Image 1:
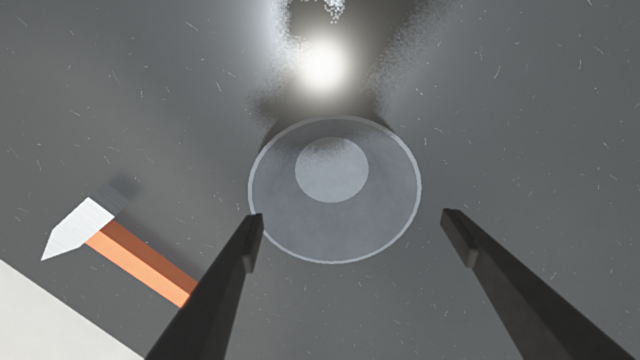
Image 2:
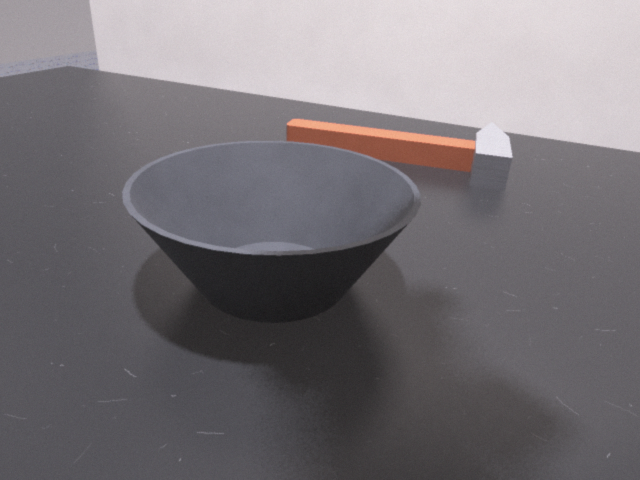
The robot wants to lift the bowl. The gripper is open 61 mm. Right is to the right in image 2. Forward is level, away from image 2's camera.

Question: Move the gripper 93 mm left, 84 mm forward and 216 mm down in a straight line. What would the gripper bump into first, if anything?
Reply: The bowl
